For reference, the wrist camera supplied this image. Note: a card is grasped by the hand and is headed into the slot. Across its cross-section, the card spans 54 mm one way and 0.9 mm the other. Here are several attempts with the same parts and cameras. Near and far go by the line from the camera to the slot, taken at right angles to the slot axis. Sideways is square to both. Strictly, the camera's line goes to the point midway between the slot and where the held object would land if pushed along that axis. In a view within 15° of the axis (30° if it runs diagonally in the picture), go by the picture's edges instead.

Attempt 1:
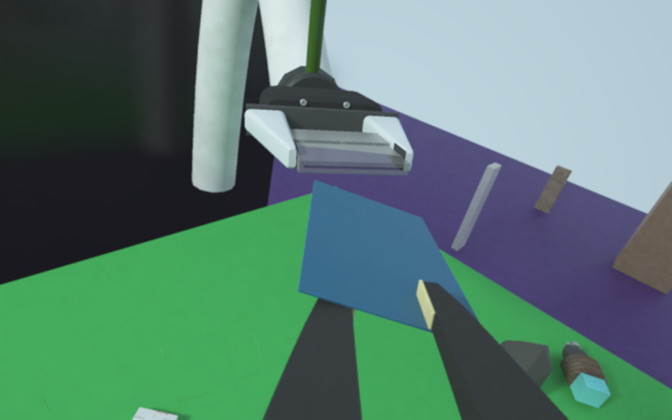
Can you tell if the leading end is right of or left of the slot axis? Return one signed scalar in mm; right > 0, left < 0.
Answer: -0.5

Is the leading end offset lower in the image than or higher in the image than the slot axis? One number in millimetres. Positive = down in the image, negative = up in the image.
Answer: 5.7

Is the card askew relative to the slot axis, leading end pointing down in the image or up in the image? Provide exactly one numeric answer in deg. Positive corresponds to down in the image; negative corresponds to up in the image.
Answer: 2.3

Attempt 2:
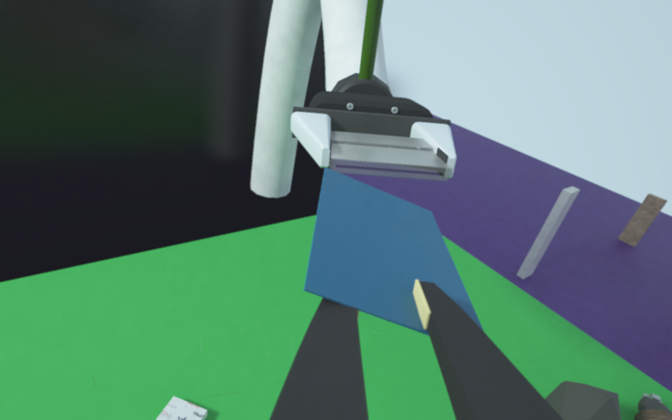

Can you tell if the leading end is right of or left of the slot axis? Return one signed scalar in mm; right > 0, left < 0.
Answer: -8.5

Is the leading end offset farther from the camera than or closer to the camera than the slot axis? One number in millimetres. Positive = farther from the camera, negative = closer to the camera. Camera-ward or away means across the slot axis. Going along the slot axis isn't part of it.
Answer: 0.6

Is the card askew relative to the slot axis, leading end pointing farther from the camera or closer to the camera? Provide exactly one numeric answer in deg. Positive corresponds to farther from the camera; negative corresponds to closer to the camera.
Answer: -2.6

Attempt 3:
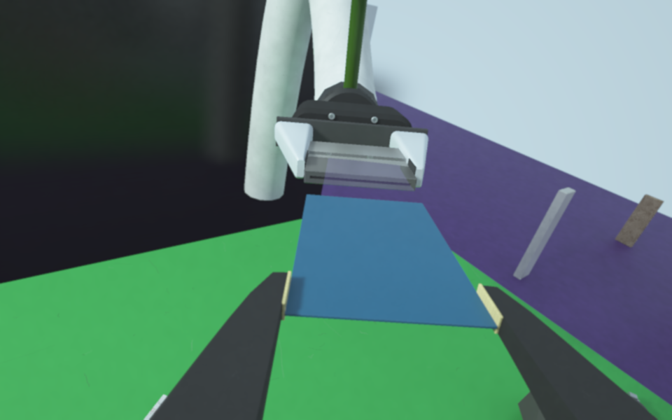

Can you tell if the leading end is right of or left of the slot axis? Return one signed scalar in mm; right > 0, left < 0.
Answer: 0.0

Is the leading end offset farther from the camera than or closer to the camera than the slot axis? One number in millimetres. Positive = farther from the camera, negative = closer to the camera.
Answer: 0.0

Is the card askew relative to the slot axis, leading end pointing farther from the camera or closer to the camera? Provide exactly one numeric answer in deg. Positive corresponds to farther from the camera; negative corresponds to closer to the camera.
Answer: 0.0

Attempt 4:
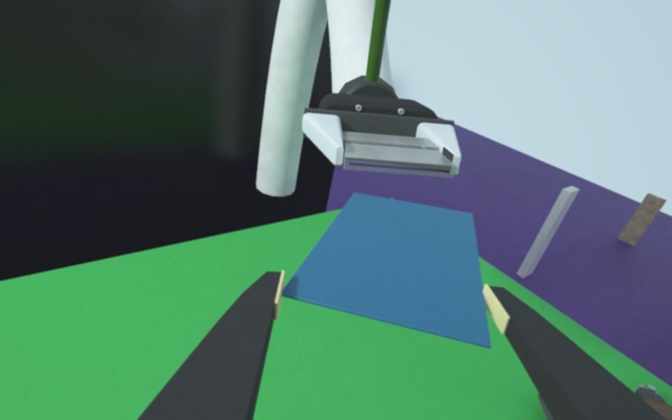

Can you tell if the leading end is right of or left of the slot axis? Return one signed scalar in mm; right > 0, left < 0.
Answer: -3.8

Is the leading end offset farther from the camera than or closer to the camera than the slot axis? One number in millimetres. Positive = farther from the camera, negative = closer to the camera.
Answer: 5.4

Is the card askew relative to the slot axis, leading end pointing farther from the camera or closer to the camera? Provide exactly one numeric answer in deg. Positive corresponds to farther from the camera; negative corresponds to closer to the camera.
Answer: 9.3

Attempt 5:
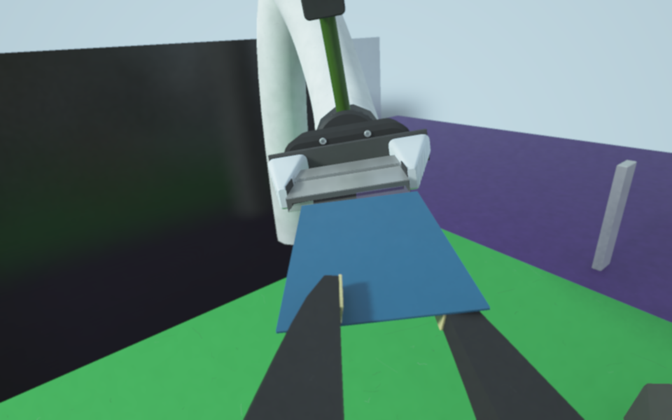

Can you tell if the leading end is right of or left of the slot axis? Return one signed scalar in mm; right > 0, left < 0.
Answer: 5.4

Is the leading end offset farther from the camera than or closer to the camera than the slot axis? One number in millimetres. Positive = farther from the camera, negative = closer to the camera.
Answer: -0.3

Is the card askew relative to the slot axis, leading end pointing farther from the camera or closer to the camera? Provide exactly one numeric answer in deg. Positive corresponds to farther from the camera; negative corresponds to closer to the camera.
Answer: -5.4

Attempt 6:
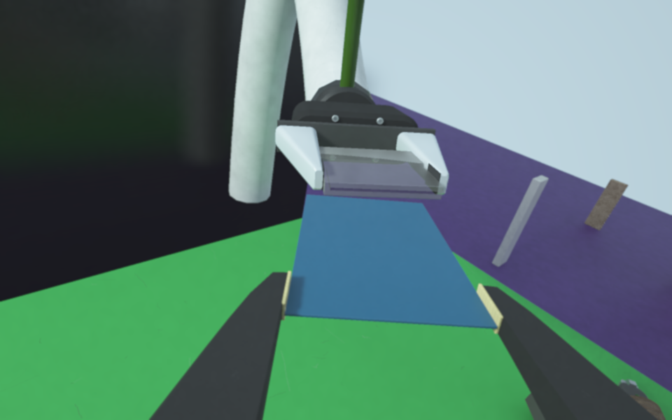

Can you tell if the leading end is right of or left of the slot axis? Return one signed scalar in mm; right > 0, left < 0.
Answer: -10.4

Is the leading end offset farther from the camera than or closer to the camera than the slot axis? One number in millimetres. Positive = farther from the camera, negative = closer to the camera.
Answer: -6.1

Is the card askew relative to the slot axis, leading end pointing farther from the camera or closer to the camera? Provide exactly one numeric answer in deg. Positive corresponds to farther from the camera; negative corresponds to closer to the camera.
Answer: 2.7

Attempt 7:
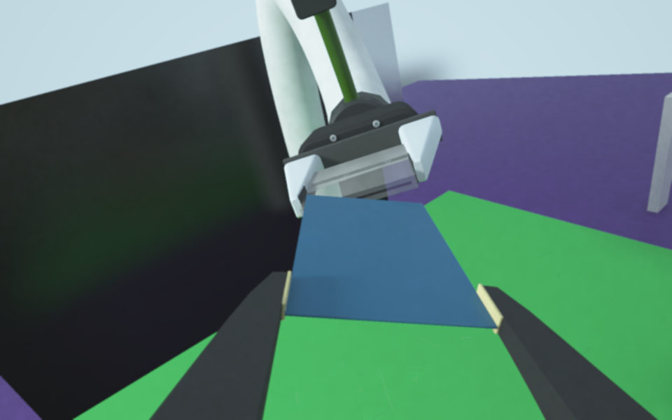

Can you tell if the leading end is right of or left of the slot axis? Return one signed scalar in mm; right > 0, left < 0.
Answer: 3.5

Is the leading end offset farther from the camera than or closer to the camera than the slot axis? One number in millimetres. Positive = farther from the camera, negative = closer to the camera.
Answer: -3.3

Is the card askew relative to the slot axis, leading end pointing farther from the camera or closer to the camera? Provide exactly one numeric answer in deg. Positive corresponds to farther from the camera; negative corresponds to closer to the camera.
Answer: -1.3
